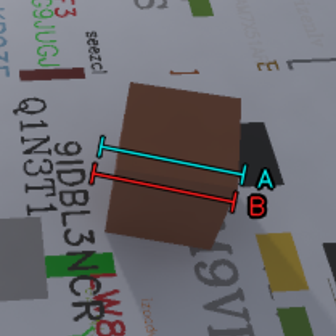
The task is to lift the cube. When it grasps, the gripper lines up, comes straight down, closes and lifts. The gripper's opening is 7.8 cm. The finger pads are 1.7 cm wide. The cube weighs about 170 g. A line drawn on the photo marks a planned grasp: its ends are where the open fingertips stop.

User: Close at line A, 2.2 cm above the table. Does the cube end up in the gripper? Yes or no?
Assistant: Yes
